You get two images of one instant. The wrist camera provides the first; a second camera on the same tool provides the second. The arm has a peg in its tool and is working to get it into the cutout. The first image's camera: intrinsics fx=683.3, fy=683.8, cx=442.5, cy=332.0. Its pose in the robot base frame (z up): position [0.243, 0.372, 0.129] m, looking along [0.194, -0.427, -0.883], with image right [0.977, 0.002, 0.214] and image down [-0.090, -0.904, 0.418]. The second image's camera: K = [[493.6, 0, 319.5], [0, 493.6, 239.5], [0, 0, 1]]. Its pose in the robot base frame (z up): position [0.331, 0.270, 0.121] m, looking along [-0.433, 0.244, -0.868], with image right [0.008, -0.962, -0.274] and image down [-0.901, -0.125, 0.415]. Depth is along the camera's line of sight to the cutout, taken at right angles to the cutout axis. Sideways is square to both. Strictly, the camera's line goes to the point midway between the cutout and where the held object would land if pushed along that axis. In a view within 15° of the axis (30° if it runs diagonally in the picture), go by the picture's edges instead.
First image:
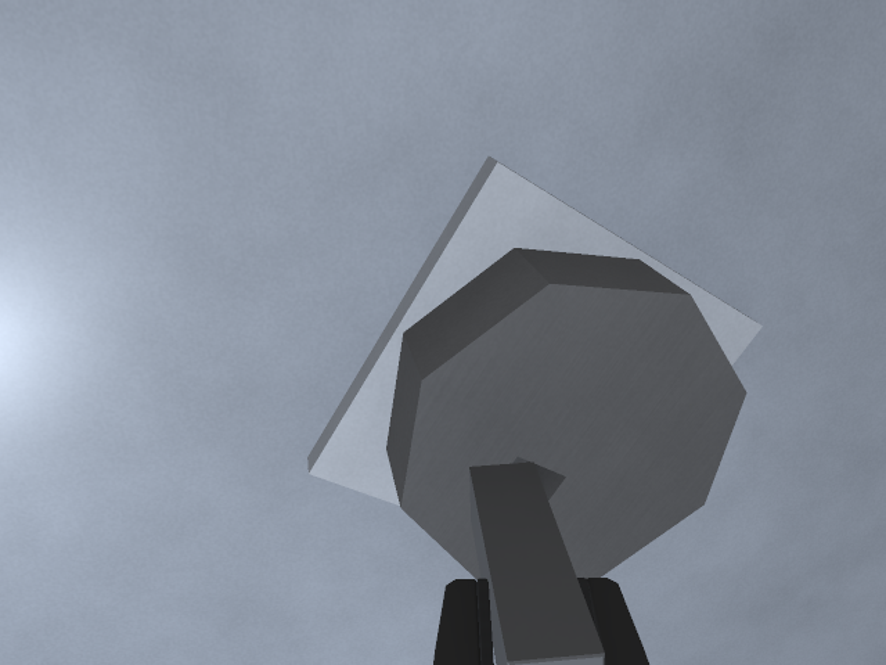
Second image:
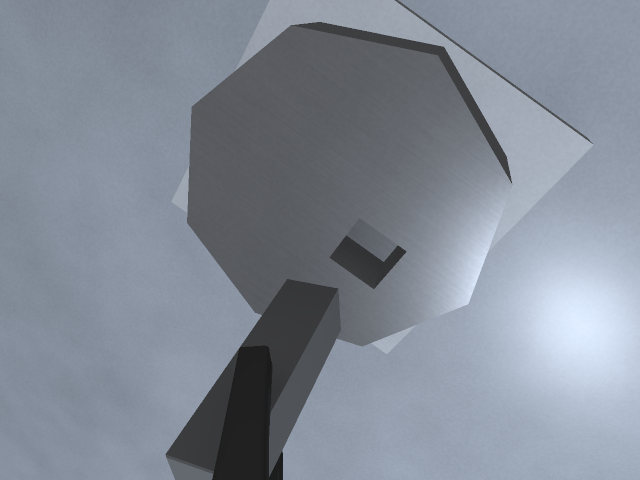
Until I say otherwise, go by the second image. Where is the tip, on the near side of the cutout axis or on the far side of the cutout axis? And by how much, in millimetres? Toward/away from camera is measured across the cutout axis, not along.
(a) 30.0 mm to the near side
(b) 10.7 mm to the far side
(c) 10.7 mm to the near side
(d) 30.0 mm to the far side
b
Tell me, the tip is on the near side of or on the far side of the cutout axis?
far side
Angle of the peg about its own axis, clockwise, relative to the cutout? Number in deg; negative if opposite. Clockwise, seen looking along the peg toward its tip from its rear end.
-33
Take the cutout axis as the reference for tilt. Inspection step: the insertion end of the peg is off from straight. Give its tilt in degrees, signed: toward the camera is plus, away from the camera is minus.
10°
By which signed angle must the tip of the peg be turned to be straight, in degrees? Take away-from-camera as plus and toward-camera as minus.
+10°
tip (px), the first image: (501, 491)
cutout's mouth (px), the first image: (525, 490)
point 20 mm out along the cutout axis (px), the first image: (562, 563)
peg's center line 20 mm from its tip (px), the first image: (521, 566)
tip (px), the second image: (314, 303)
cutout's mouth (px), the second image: (366, 254)
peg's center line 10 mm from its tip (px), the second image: (296, 336)
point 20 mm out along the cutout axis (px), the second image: (345, 303)
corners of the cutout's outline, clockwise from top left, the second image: (359, 217), (406, 251), (373, 289), (329, 257)
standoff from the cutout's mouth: 10.0 mm
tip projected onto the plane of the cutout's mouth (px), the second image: (327, 281)
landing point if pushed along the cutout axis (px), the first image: (486, 458)
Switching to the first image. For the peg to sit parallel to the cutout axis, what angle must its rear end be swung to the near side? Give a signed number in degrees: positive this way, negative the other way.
-8
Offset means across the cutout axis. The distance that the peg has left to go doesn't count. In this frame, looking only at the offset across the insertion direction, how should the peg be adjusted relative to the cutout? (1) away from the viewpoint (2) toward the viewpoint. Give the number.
1
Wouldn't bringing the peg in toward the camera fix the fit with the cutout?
No
